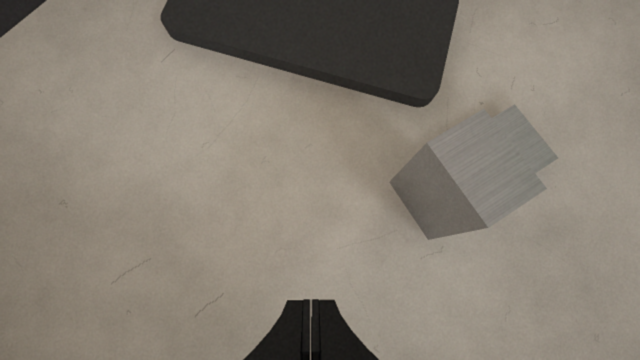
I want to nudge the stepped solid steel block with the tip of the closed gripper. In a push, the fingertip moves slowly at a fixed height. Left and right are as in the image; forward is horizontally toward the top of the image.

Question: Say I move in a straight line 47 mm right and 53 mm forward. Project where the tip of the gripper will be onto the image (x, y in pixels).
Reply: [440, 156]

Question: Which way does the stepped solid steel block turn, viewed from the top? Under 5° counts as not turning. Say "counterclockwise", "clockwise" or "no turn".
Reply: clockwise

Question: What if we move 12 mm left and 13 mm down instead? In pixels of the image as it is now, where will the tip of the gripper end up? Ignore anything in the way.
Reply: [278, 307]

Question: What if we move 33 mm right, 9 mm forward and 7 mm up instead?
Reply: [418, 283]

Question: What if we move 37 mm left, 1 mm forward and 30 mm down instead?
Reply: [219, 299]

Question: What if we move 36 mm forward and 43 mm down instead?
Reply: [311, 219]

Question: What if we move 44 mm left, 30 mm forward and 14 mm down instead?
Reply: [196, 224]
